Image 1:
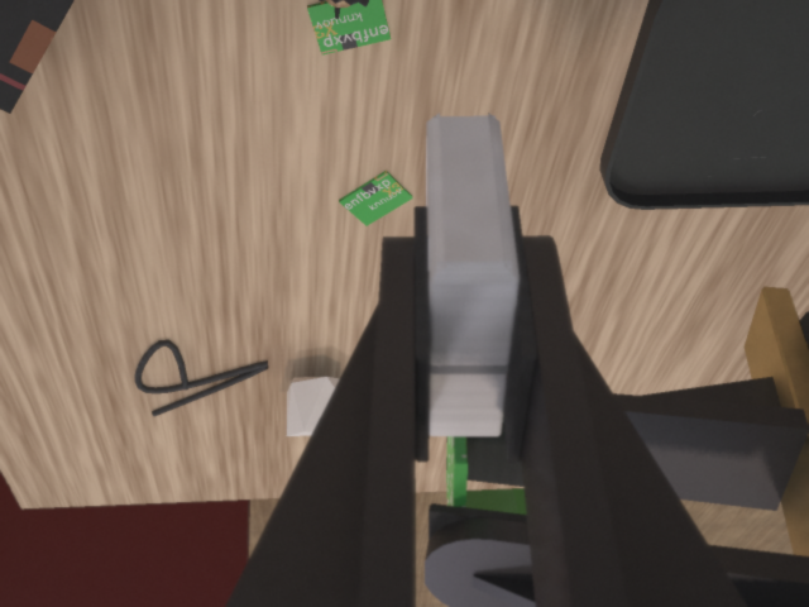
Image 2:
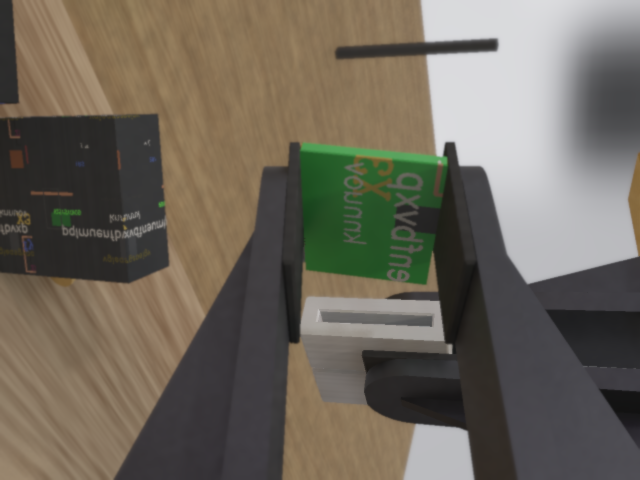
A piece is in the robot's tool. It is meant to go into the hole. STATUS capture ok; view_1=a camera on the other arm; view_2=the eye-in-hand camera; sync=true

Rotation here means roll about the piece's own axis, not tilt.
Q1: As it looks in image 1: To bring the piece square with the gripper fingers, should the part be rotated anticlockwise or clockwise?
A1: clockwise
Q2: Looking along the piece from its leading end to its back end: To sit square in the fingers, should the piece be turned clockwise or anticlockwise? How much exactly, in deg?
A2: clockwise, 9 degrees
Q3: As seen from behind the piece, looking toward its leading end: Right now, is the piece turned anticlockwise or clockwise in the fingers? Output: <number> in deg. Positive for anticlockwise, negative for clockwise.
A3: -9
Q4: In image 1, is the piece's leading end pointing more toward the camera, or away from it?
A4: toward
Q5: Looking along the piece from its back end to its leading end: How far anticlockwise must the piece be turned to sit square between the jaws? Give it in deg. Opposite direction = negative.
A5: 9
